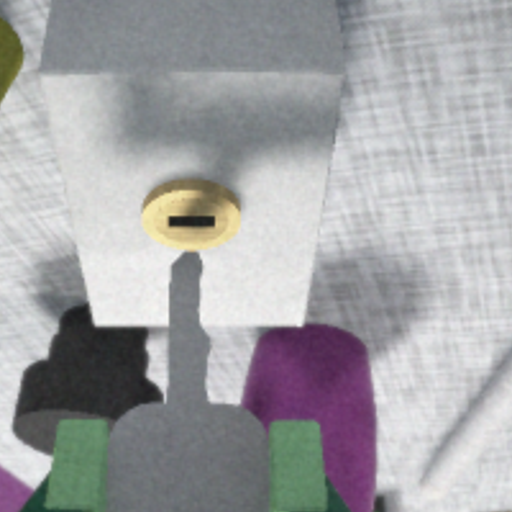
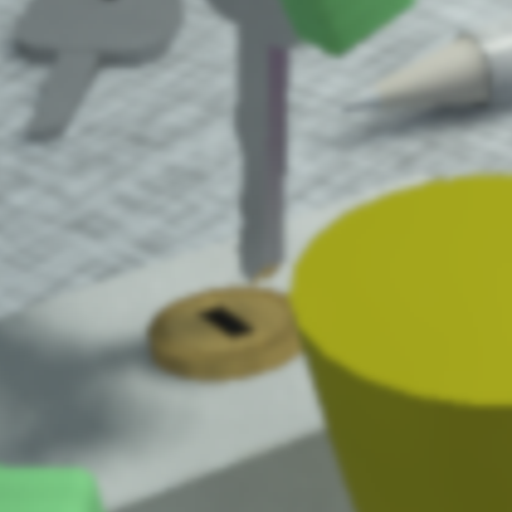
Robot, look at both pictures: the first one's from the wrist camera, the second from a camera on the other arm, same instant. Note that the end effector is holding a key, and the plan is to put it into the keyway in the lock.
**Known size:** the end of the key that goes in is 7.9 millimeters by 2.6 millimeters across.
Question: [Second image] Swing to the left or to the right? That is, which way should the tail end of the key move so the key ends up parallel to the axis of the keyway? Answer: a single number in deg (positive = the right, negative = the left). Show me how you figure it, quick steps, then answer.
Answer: Tip at (256, 277)
30 mm back along its center line: (261, 24)
If it were straight, that would be at (223, 32)
The difference has a component of 39.3 px to the right
At about 9.17 px/mm, that's 39.3 / 9.17 = 4.3 mm
Its tail end leans asin(4.3 / 30) = 8° that way, so its tip points to the left
Final answer: -8
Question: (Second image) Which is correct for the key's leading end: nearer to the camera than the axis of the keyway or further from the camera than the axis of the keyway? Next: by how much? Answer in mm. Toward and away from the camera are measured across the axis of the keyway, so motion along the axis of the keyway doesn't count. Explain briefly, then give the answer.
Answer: The second image: tip at (256, 277), keyway at (226, 322)
The first image: tip at (191, 254), keyway at (191, 221)
Let g be the gap along the axis, d the offset away from the second image's camera, and s the offset to the right in the second image
s ≈ 4.1 mm
In the second image it looks 4.7 mm out along the axis: 0.89 g + 0.46 d = 4.7
In the first image it looks 0.2 mm across the axis (right is positive): 0.91 d - 0.41 s = 0.2
Solving: g = 4.2 mm, d = 2.1 mm
Final answer: Further, 2.1 mm
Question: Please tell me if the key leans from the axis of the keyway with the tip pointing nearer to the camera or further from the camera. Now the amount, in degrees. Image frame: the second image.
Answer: Nearer, 4°
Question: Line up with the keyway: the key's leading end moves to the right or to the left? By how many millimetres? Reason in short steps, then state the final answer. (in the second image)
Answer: Tip at (256, 277), keyway at (226, 322)
Gap along the axis ≈ 4.3 mm
Pushed straight in, it lands at (260, 310)
Its miss has a component of 35.2 px to the right
Scale that way ≈ 8.67 px/mm
Offset = 35.2 / 8.67 = 4.1 mm
Final answer: Left, 4.1 mm
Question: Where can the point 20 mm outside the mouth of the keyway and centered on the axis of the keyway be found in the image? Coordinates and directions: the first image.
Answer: (190, 313)
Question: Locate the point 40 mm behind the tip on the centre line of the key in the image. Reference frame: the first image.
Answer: (188, 464)
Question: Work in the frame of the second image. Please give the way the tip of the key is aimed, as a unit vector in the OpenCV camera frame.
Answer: [-0.08, 0.88, 0.47]
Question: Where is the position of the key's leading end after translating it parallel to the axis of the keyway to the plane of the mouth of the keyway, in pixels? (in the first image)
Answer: (192, 236)
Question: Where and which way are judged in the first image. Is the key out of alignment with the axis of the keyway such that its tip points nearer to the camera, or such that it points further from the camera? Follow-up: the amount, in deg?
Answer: Nearer, 9°
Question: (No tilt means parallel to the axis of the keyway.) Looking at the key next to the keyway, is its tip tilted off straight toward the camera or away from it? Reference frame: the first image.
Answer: Its tip is tilted off toward the camera.
